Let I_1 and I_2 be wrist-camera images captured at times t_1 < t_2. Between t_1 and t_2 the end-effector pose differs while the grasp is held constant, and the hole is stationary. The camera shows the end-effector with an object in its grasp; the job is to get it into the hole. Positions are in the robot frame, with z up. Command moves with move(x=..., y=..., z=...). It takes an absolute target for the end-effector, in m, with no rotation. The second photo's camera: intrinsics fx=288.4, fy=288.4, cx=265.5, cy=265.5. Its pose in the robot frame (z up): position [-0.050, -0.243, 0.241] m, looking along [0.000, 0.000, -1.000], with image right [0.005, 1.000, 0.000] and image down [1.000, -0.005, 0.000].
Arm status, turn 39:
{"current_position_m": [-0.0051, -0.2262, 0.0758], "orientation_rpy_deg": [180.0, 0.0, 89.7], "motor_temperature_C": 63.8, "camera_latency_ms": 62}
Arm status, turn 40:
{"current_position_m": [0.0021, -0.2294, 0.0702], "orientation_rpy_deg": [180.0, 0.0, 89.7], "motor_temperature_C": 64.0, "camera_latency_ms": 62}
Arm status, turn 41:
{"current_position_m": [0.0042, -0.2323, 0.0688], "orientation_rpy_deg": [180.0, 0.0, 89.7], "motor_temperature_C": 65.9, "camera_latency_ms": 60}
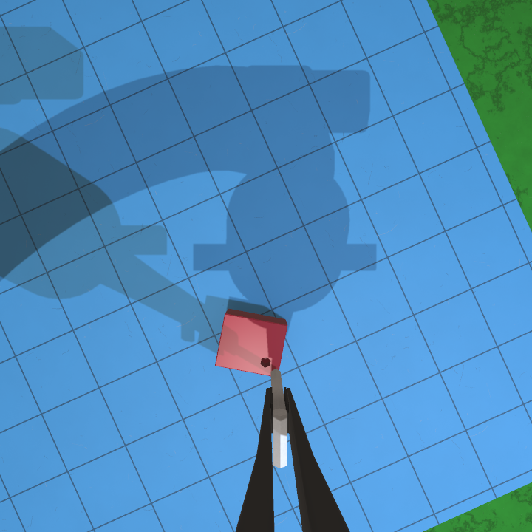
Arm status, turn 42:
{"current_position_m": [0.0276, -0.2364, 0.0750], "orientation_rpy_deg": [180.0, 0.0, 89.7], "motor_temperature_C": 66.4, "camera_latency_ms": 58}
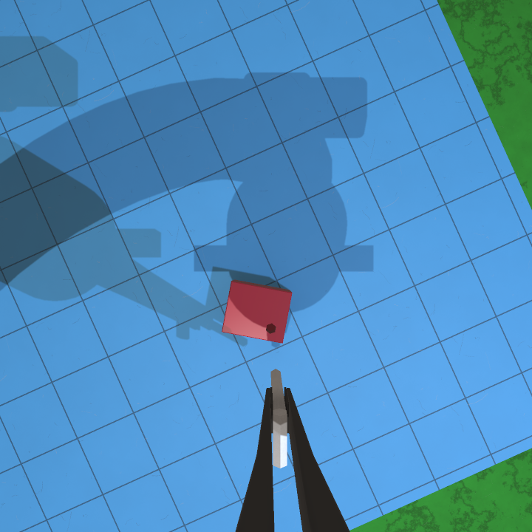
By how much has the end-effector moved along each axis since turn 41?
[0.0234, -0.0041, 0.0062]
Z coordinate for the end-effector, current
0.0750 m
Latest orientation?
[180.0, 0.0, 89.7]
